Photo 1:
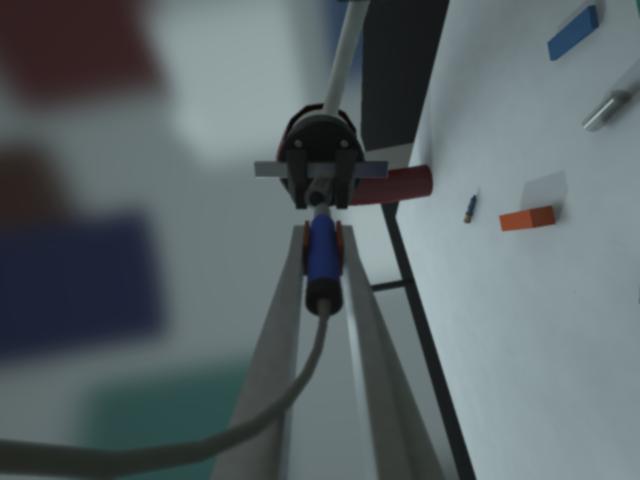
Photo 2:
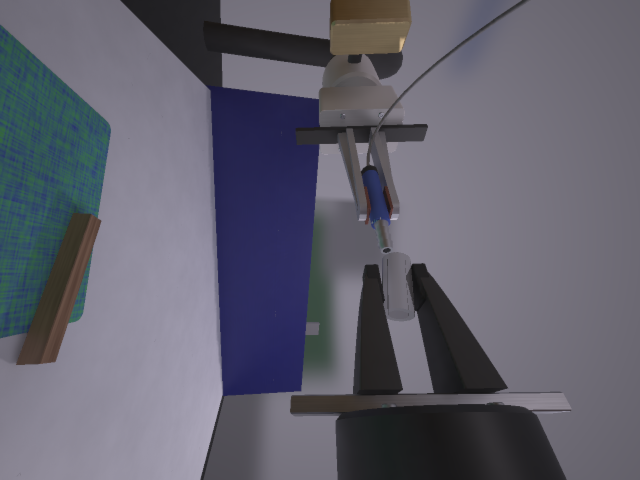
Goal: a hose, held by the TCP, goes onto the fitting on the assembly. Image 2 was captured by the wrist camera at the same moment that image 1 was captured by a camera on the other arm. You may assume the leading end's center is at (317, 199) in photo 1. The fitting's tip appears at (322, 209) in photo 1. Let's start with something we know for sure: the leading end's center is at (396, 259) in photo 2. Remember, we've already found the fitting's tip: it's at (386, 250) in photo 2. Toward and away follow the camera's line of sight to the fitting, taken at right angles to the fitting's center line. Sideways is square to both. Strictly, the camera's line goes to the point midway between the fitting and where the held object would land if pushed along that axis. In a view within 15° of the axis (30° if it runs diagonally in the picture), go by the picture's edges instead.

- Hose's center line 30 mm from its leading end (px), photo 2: (398, 311)
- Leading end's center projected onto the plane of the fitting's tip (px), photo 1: (316, 204)
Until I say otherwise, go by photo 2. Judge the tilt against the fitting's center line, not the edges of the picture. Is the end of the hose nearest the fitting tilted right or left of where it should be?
right
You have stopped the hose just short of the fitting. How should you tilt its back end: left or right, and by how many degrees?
Right, 9°
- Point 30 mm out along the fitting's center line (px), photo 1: (322, 190)
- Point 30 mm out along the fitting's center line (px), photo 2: (397, 298)
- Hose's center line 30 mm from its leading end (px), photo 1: (325, 182)
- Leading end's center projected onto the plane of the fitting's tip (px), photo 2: (393, 247)
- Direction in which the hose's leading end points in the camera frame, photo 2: [0.16, -0.76, 0.62]
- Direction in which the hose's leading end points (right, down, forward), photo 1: [-0.17, 0.49, -0.86]
